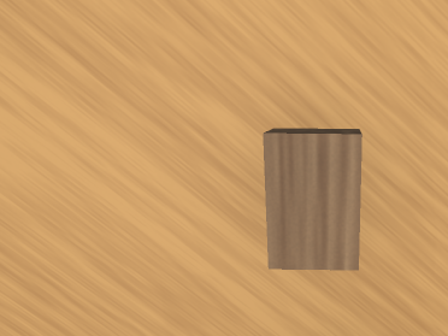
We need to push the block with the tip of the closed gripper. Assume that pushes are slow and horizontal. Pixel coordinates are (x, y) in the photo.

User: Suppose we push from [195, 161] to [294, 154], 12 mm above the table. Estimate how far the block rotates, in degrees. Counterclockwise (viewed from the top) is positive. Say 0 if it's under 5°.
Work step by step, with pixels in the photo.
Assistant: In the photo, it goes mostly right.
The center of mass is at [315, 197].
The push's line passes above the center of mass.
Pushing right, above the center of mass, turns it clockwise.
Answer: -26
